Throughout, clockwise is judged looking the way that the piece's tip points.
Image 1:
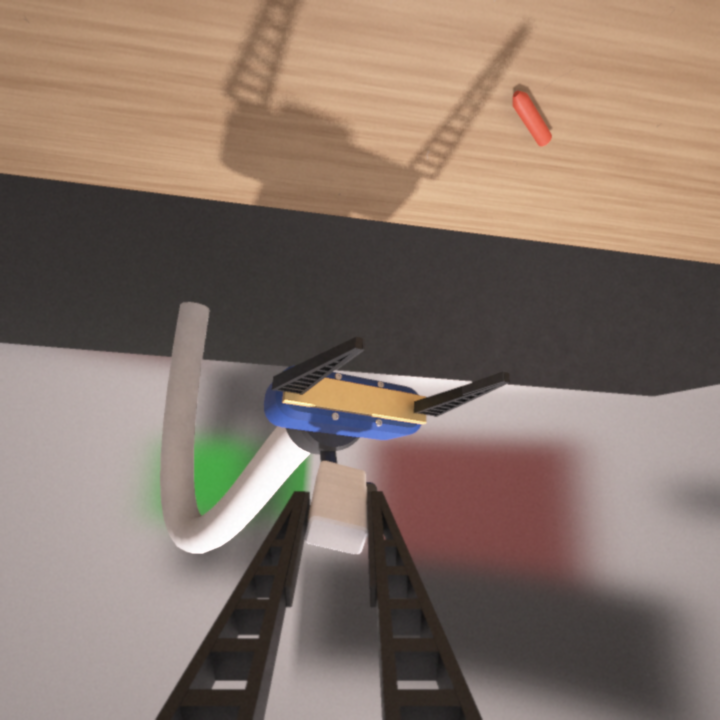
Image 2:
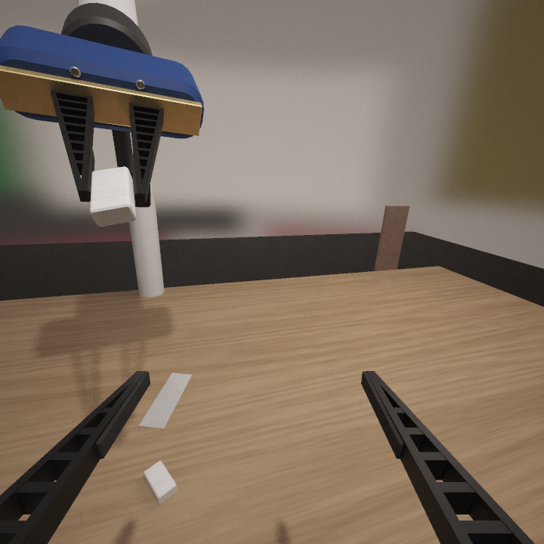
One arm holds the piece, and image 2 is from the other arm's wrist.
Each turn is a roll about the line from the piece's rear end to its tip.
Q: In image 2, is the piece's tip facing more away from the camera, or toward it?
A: Toward
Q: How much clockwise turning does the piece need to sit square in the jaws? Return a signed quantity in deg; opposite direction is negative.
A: -16
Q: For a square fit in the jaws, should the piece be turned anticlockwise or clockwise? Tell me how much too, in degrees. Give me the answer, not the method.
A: 16° anticlockwise
